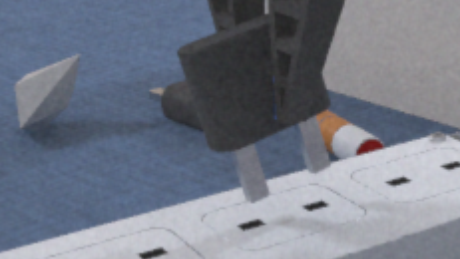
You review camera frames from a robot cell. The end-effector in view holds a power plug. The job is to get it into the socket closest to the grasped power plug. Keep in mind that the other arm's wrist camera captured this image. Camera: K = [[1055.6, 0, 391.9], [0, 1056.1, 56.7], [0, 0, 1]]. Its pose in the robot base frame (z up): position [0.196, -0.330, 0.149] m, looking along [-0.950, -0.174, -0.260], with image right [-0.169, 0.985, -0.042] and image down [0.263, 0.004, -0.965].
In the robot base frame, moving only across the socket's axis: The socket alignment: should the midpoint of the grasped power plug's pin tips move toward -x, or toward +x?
+x
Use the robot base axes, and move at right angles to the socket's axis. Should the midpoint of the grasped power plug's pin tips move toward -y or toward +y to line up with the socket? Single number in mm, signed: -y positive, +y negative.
1.0
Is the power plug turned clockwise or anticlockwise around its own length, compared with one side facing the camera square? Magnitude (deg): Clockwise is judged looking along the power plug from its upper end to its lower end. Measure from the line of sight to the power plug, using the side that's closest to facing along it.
Anticlockwise, 23 deg
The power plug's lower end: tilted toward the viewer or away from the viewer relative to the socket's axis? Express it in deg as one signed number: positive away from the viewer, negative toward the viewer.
-3
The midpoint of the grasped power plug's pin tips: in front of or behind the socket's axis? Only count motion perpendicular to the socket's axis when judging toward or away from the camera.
Behind
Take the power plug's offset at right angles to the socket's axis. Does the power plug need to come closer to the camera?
Yes.
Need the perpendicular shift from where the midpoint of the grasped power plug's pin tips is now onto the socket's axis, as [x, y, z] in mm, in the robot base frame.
[5.0, -1.0, 0.0]
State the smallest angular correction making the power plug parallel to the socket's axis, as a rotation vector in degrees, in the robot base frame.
[-13, -1, 0]
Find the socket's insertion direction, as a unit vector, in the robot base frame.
[0.00, 0.00, -1.00]
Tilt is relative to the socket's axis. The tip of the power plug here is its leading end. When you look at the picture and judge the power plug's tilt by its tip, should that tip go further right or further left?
The tip should go further left.
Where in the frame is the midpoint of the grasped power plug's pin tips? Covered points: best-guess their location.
x=290, y=184
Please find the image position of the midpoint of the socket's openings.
x=284, y=215
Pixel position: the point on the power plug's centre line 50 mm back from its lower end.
x=240, y=29
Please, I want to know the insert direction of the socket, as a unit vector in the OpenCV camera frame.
[0.04, 0.96, 0.26]
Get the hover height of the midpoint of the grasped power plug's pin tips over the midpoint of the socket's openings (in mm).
8.0 mm
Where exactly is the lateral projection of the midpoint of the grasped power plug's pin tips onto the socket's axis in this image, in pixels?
x=282, y=190
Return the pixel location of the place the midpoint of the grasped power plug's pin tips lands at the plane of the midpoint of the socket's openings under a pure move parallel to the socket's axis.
x=291, y=208
